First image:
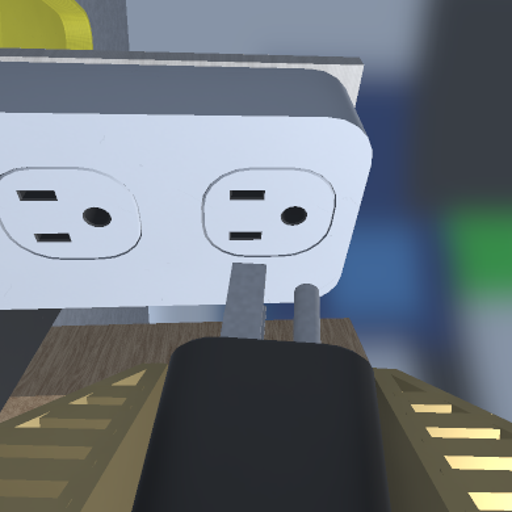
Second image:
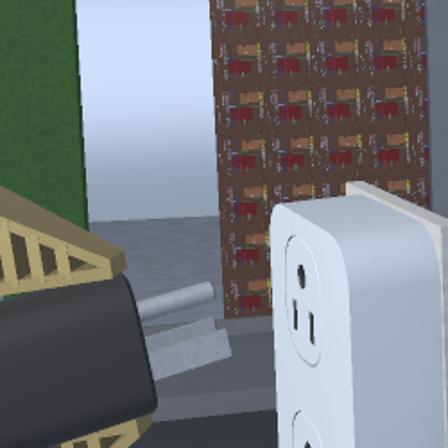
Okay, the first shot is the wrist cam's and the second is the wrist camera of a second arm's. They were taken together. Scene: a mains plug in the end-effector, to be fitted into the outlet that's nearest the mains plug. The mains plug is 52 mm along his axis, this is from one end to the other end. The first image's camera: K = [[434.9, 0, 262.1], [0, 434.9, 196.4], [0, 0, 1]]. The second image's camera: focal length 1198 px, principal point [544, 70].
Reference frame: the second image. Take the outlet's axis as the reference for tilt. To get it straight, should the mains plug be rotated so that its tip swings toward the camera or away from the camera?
Away from the camera
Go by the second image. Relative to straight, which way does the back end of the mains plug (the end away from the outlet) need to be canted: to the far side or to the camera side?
Camera side
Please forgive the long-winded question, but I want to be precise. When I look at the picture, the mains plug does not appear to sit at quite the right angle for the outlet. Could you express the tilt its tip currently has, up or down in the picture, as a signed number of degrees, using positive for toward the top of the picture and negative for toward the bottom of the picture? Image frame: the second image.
+8°
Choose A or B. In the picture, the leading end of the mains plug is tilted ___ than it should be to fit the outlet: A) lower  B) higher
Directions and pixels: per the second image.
B
